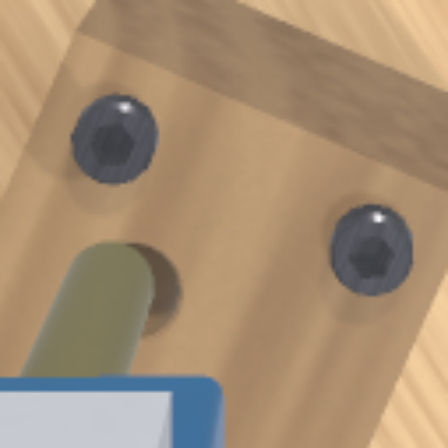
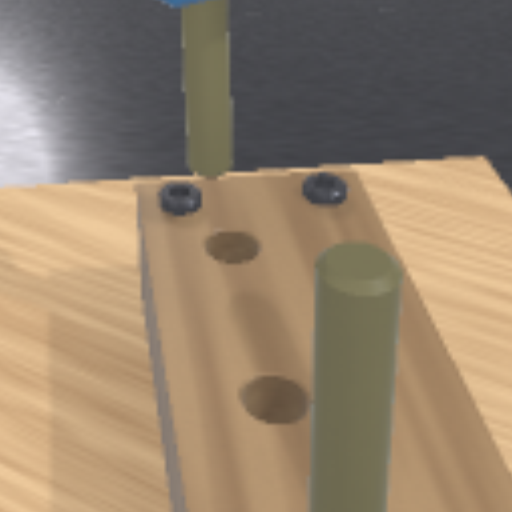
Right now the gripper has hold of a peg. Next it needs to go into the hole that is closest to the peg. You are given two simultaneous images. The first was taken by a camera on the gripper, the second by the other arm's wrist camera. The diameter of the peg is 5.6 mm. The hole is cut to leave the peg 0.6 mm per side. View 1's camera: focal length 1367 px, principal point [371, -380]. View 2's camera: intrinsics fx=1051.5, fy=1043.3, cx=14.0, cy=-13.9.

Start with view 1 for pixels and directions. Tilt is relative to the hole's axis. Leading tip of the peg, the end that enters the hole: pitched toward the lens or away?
Away
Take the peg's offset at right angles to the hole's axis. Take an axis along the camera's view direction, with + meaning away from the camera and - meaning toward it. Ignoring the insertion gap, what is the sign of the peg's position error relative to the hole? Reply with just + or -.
-
